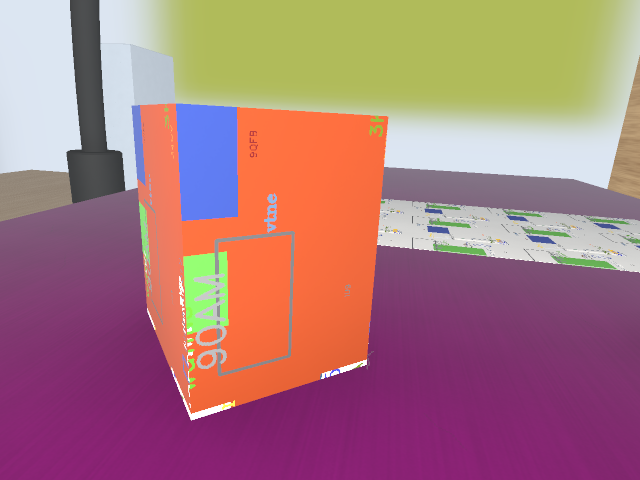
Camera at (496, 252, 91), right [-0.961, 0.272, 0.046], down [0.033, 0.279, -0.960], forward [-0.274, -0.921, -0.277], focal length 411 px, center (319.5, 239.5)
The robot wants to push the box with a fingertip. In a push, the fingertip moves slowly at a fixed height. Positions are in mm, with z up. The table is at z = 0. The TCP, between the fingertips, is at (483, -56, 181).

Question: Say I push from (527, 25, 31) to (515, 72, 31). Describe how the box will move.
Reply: It slides, and turns counterclockwise by about 10° (seen from above).

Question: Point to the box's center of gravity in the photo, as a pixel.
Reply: (245, 231)
